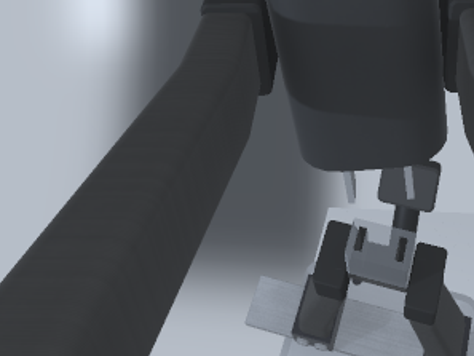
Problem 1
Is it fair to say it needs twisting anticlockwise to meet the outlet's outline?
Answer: No
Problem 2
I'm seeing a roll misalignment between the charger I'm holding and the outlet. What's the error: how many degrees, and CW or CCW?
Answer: 16° CCW
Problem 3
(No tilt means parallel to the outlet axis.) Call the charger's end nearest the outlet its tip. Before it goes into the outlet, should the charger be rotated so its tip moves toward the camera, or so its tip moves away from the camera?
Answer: It should be rotated so its tip moves away from the camera.
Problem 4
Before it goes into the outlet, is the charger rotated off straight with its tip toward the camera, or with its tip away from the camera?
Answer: It's rotated with its tip toward the camera.
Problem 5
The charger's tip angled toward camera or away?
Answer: toward
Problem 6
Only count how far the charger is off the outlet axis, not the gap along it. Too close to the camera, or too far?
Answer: Too close.
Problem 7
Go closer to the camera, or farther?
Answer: Farther.
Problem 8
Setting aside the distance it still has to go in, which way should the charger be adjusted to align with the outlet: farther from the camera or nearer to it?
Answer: Farther
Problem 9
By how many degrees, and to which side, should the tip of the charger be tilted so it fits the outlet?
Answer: 5° to the left
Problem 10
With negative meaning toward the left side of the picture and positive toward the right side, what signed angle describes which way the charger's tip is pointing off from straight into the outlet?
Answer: +5°
